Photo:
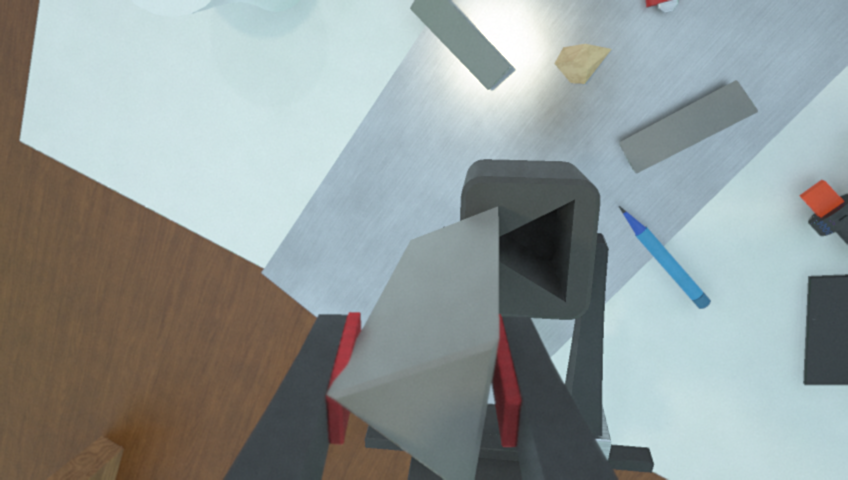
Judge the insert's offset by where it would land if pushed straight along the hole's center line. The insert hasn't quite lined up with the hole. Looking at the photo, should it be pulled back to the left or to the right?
It should be pulled back to the right.
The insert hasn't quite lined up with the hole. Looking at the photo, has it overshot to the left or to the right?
It has overshot to the left.
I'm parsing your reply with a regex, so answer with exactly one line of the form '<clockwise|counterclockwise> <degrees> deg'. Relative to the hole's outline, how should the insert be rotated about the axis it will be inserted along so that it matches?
counterclockwise 6.0 deg
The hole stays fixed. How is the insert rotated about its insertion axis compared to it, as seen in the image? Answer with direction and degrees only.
clockwise 6.0 degrees
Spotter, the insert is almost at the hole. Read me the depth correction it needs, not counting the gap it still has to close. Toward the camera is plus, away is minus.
-3 mm
